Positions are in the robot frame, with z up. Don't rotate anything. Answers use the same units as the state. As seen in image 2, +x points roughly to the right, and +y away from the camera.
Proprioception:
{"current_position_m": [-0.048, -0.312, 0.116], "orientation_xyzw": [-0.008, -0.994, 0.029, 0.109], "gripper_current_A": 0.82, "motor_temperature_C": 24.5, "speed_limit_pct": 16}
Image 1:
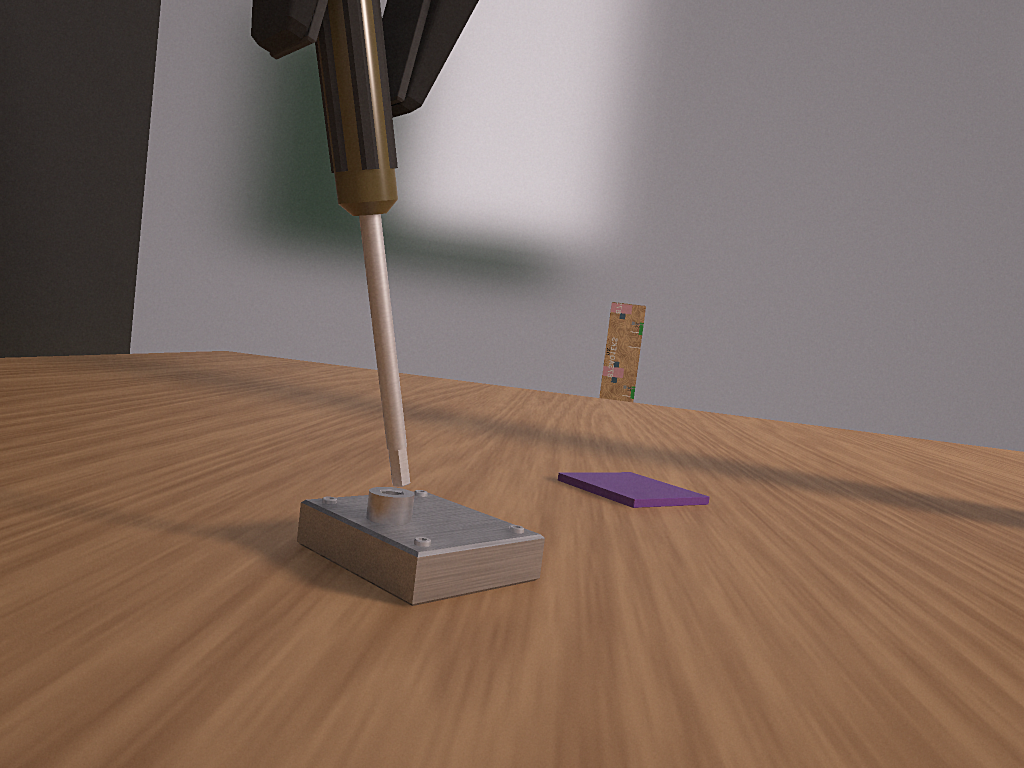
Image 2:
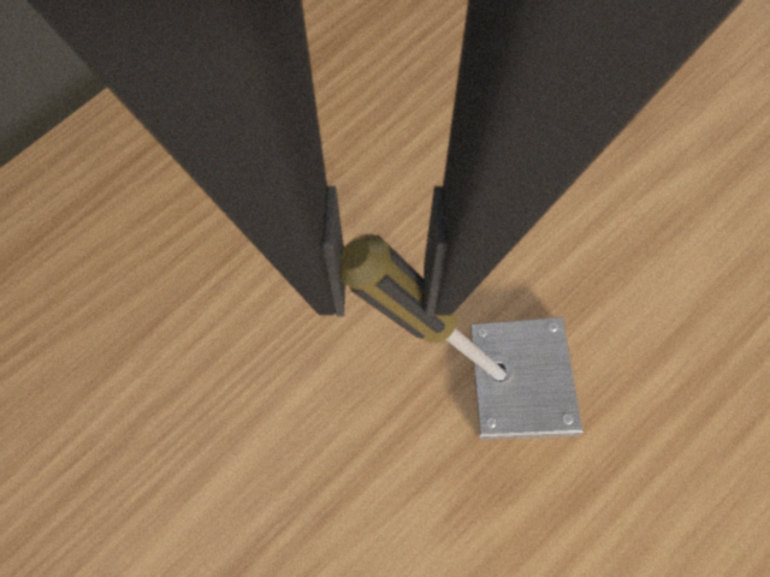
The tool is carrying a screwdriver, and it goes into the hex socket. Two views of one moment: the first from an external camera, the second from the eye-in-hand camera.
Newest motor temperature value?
24.5 C
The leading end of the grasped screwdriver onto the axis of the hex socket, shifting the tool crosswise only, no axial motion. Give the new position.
[-0.048, -0.308, 0.116]
